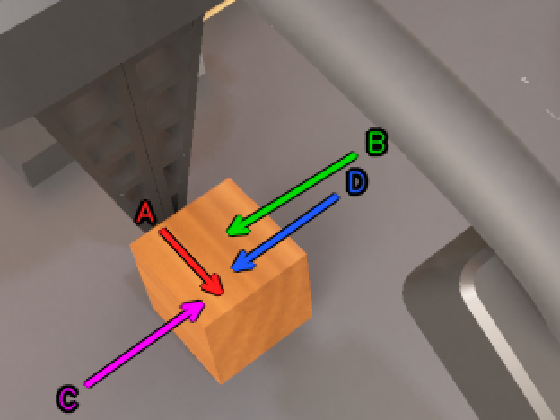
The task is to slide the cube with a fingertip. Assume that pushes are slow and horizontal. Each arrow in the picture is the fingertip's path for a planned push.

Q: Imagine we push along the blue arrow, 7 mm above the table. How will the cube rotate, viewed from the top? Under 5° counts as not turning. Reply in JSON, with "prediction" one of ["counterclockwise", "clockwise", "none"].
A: {"prediction": "counterclockwise"}
